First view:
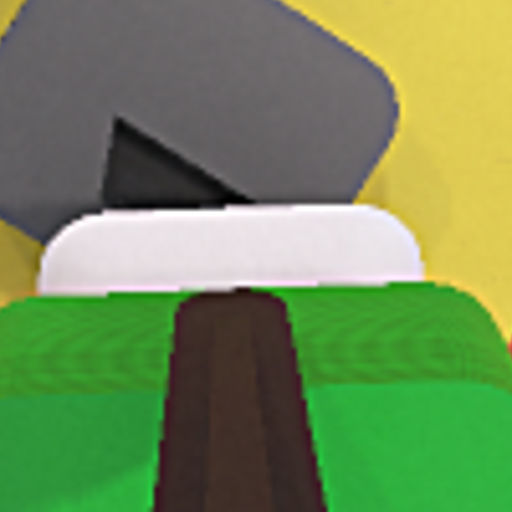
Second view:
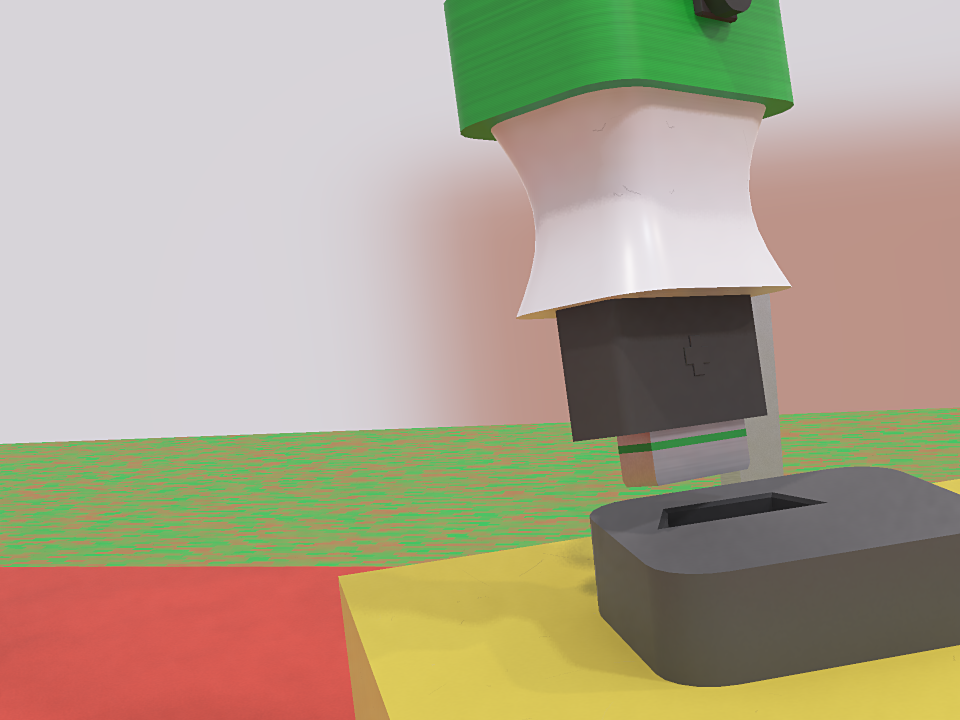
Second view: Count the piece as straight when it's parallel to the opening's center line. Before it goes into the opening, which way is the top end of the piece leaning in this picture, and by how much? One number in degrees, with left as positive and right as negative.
3°
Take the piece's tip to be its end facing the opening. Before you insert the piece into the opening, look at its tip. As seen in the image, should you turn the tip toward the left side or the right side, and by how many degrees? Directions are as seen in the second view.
The left side, 3 degrees
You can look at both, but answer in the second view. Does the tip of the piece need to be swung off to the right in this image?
No.
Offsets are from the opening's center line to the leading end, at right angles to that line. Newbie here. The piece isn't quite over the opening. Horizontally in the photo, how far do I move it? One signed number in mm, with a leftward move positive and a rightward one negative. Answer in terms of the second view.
-8 mm
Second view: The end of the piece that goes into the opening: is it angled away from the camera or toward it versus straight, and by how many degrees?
Toward the camera, 11°
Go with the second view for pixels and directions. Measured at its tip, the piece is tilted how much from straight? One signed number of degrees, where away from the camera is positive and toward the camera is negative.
-11°
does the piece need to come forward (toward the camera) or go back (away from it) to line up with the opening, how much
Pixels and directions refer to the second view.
back, 3 mm
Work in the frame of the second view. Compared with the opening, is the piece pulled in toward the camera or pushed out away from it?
Pulled in
